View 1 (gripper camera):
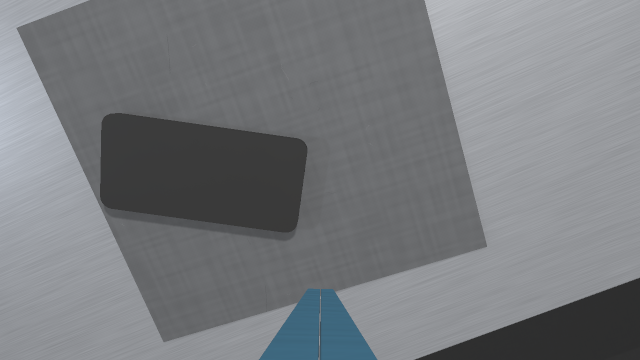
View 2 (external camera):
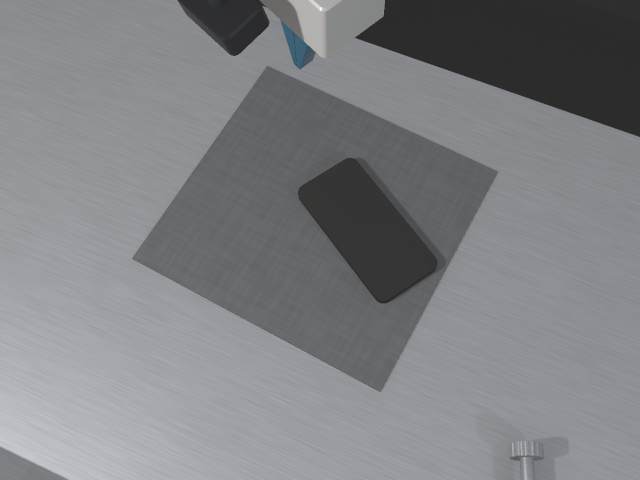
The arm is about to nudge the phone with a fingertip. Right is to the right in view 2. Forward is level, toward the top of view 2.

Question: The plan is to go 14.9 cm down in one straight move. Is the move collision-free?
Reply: Yes.
